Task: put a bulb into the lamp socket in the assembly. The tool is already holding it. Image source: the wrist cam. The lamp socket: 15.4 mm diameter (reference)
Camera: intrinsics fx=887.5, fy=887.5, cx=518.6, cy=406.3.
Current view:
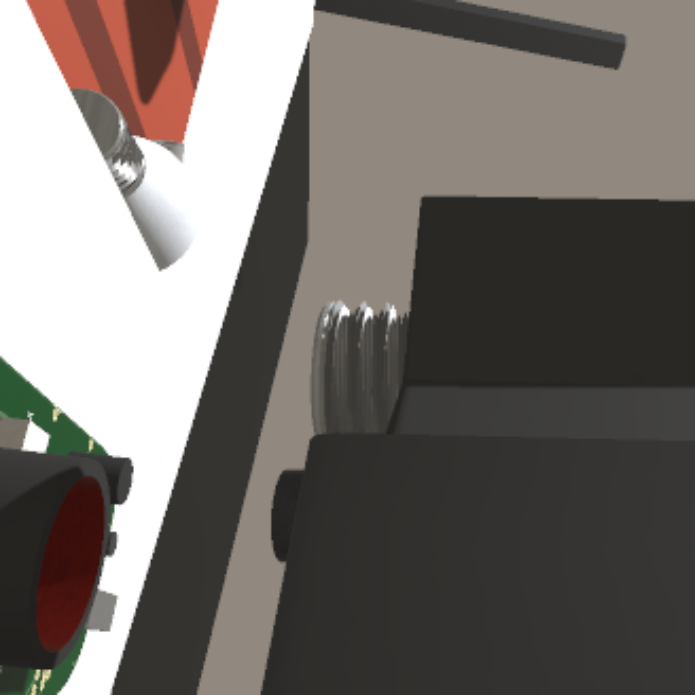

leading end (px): (323,374)
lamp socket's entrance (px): (73,562)
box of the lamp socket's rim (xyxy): [36, 475, 104, 651]
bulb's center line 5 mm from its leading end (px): (378,377)
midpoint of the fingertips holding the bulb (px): (573,340)
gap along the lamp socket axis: 18.9 mm
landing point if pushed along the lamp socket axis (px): (110,344)
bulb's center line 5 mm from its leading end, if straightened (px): (378,382)
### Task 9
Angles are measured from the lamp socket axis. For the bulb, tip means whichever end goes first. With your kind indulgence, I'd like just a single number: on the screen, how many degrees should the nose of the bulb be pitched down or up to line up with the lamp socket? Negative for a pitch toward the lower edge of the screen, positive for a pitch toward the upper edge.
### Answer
+5°
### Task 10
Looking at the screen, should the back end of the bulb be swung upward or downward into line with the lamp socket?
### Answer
downward
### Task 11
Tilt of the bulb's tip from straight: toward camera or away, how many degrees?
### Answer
Away, 6°
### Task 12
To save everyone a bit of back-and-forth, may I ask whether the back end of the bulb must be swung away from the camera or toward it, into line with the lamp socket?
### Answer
Away
